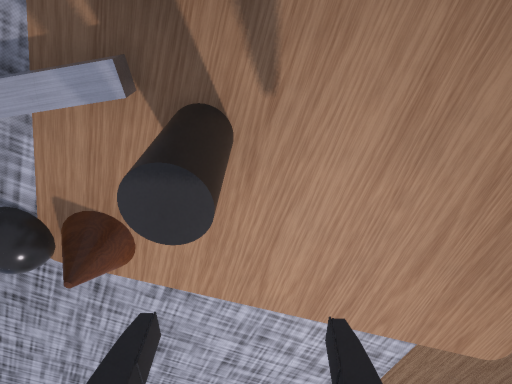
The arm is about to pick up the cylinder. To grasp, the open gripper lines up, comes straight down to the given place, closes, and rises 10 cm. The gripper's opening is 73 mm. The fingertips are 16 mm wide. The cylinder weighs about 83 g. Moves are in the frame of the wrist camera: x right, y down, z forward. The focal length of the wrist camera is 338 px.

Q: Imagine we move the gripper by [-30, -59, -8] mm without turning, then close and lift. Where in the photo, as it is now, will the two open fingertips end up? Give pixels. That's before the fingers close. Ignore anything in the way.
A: [81, 189] and [257, 192]

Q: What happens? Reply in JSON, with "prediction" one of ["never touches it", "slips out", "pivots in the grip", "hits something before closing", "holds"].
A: {"prediction": "holds"}

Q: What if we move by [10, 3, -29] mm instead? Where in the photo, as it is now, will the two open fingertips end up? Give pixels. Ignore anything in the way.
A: [162, 365] and [372, 372]

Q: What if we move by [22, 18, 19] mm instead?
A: [213, 345] and [363, 349]

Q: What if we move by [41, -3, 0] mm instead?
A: [251, 317] and [421, 322]

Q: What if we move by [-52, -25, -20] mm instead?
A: [7, 276] and [198, 281]

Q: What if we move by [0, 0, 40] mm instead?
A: [179, 295] and [311, 299]
